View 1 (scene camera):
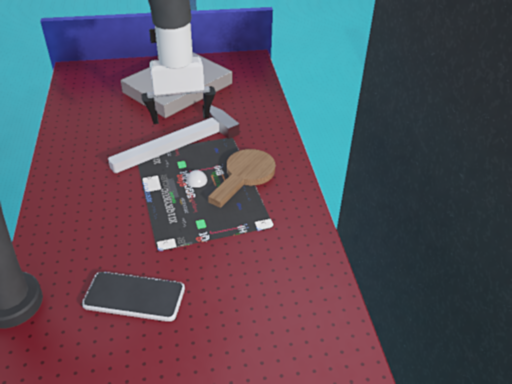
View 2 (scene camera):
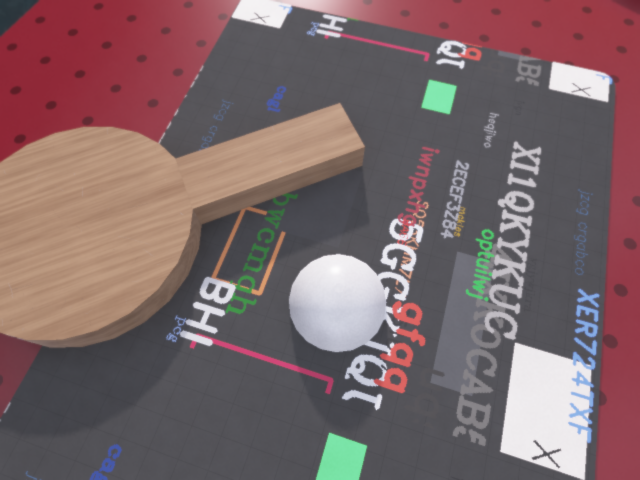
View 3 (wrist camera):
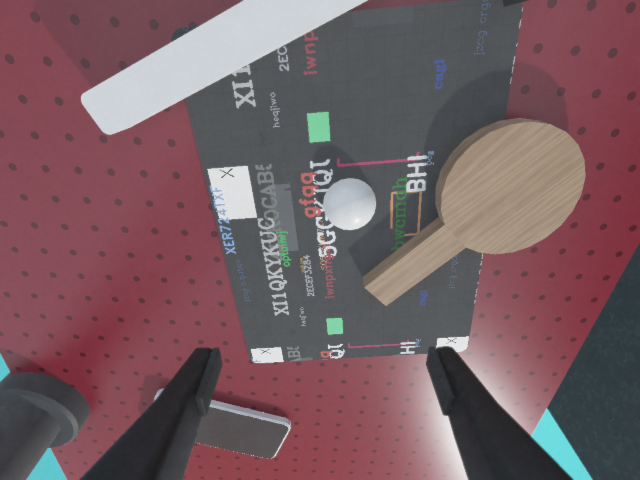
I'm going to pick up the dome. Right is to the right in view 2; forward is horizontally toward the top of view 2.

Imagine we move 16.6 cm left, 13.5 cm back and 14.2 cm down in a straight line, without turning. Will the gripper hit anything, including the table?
Yes.
